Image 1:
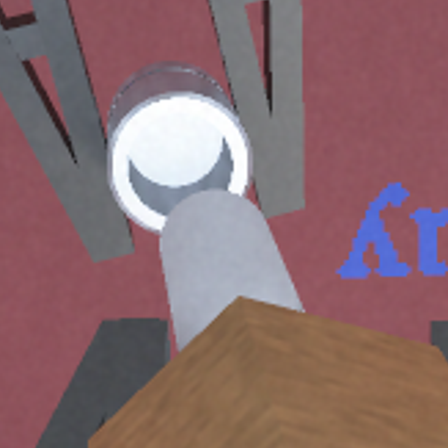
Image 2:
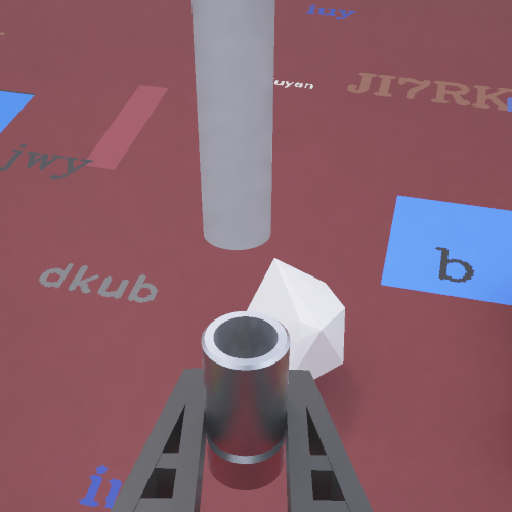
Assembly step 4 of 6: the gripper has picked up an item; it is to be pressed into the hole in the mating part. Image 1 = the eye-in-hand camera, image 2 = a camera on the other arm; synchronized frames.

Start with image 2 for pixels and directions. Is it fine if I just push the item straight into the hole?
No. Swing the item's back end 3 deg toward the viewer, pivoting on its tip. Shift the item 0.9 mm to the right and 3.7 mm toward the viewer. Then push it straight in.
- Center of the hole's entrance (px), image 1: (180, 166)
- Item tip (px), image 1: (215, 244)
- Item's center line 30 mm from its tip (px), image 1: (257, 385)
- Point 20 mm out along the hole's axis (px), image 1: (191, 216)
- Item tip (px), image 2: (237, 232)
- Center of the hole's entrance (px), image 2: (245, 336)
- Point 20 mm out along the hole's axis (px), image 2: (245, 181)
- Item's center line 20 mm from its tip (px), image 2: (233, 37)
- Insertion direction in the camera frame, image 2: [-0.01, 0.73, 0.68]
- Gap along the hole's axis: 11.8 mm
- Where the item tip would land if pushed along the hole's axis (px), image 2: (238, 316)
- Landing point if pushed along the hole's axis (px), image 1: (206, 212)
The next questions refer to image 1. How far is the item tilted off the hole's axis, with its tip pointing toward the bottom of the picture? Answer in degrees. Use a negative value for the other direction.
-3
